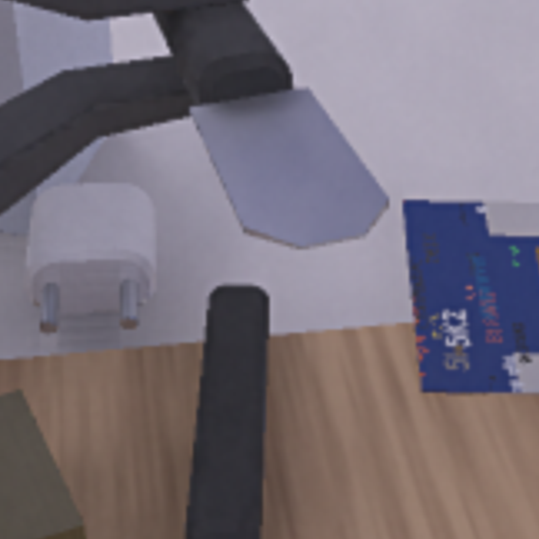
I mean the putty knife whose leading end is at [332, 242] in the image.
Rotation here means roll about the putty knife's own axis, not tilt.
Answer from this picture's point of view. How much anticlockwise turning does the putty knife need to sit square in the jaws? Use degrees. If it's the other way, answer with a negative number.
-5
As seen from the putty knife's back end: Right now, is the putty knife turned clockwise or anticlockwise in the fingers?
clockwise
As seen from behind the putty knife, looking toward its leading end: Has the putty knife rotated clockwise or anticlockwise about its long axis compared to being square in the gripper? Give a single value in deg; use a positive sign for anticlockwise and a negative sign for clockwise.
-5
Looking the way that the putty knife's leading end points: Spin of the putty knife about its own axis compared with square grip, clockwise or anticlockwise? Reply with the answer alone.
clockwise
